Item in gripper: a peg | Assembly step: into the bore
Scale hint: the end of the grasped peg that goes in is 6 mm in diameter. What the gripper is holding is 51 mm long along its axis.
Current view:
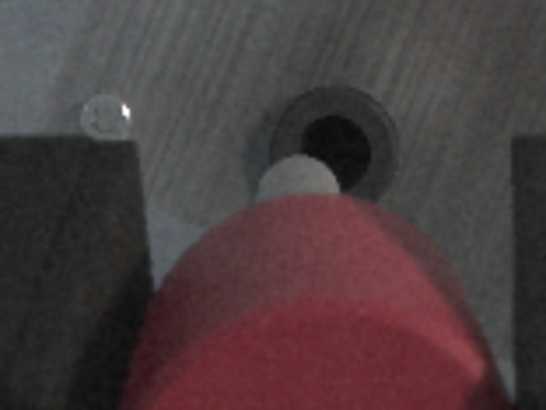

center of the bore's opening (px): (333, 154)
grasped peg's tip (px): (298, 198)
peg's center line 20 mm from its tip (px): (304, 282)
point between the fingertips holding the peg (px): (335, 300)
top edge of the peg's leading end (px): (298, 156)
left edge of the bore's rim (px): (295, 154)

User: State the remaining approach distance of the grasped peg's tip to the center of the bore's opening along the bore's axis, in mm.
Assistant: Hard to tell when looking along the axis: about 7 to 21 mm. A look from the side would help.
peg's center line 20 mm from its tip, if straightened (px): (246, 281)
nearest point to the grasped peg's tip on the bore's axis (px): (301, 208)
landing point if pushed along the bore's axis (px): (330, 145)

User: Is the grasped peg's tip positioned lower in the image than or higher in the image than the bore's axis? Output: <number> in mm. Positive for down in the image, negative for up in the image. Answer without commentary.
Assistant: -1

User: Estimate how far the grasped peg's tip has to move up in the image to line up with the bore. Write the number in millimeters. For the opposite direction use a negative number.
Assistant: -1

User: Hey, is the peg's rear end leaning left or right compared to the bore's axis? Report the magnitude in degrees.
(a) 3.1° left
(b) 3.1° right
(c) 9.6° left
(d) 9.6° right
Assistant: d

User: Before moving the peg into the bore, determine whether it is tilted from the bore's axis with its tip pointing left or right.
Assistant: left

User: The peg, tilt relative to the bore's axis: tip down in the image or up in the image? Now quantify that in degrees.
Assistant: 0.3° up
